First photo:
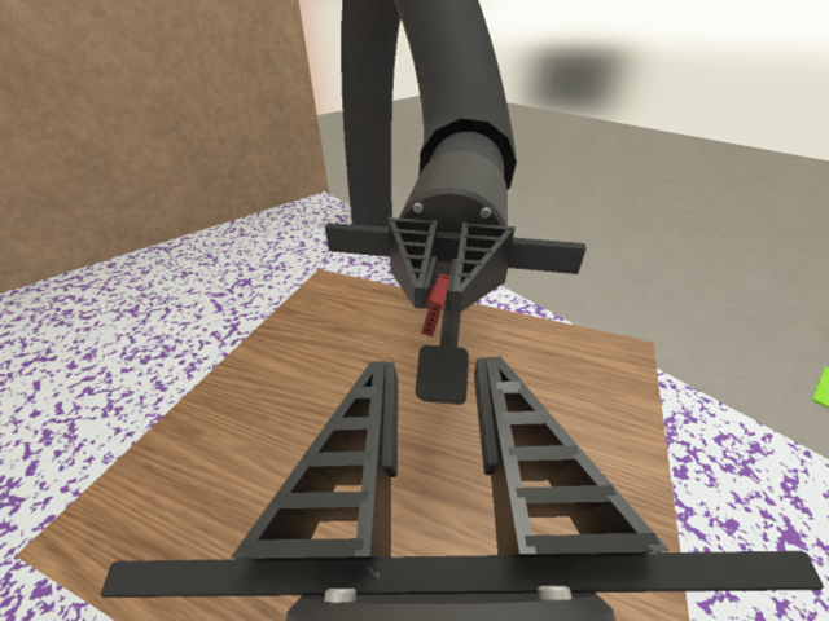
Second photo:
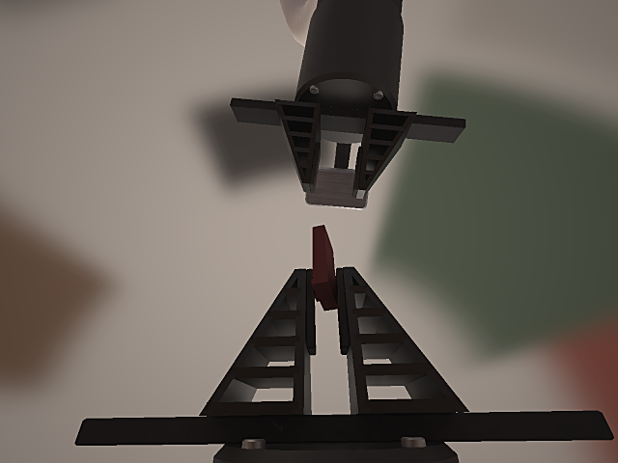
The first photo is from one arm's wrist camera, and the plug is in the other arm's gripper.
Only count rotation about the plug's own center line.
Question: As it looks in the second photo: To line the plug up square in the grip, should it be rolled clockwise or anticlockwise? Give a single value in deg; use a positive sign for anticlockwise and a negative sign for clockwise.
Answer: -12

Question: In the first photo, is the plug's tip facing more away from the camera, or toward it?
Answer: Toward
